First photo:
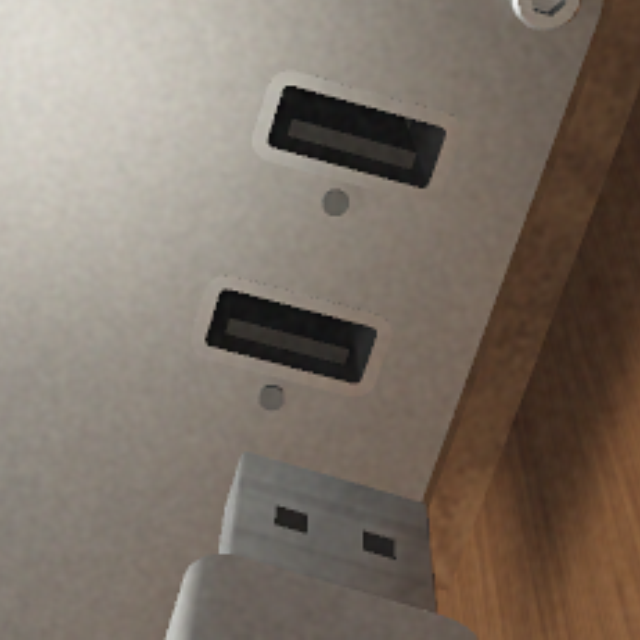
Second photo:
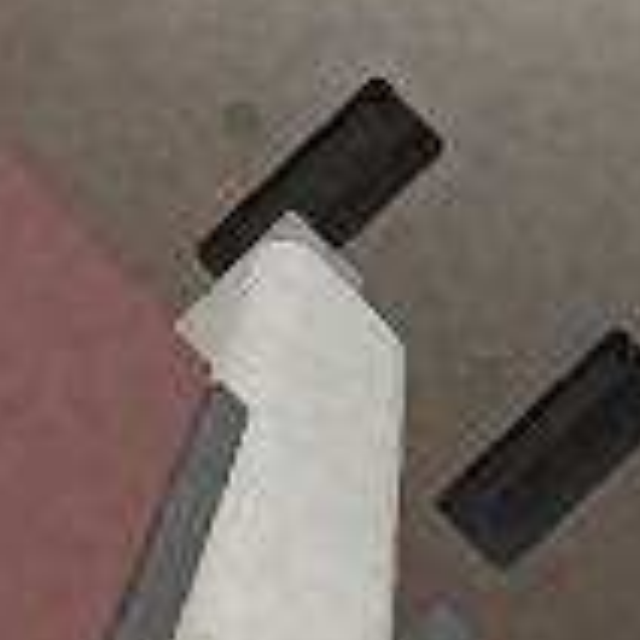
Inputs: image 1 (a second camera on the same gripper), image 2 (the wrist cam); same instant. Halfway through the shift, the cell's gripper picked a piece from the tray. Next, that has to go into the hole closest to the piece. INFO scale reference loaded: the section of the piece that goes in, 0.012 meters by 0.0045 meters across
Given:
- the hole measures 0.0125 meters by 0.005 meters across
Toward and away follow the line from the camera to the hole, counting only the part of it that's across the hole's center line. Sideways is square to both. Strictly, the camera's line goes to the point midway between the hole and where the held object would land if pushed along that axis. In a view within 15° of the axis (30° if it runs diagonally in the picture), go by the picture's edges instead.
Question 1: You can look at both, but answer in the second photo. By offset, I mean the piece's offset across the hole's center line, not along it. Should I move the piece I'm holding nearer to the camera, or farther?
I should move it nearer.
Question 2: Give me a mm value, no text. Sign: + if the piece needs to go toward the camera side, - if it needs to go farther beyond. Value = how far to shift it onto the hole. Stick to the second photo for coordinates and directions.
1.3
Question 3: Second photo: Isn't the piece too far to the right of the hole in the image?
No
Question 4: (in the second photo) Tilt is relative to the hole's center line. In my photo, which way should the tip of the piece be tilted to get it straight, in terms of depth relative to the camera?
Toward the camera
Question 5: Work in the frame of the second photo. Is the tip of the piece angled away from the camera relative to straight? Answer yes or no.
yes
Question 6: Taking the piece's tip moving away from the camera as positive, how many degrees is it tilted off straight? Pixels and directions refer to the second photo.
4°
